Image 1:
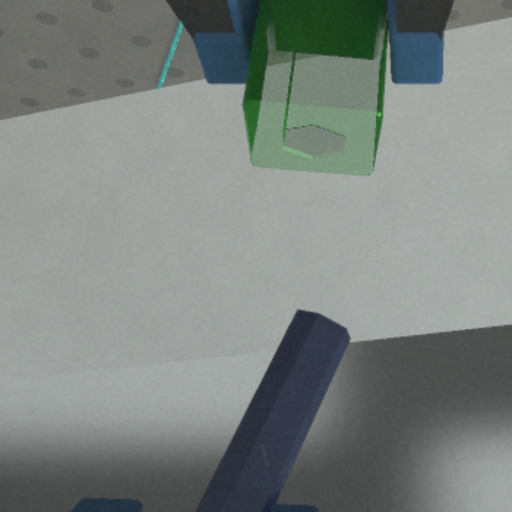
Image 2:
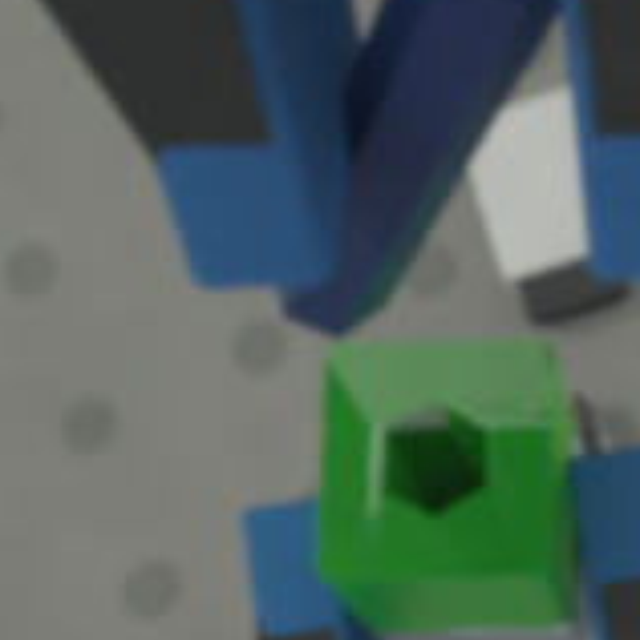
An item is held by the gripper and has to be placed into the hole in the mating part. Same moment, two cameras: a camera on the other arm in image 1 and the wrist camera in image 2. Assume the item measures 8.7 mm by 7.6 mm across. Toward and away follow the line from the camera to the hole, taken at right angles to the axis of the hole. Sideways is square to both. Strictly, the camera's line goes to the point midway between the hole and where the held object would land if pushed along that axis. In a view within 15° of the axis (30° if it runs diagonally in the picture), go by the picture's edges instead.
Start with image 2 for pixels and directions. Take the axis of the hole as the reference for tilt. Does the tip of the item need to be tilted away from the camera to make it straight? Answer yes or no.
no
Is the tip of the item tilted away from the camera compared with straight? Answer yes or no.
yes
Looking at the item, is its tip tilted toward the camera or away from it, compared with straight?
away
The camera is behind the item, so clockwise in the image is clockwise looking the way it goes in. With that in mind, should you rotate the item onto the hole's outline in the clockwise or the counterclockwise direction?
Rotate it in the clockwise direction.
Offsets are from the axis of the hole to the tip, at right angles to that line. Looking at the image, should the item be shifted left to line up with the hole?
No
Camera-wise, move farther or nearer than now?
Nearer
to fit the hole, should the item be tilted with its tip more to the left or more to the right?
right
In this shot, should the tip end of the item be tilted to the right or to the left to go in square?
It should be tilted to the right.
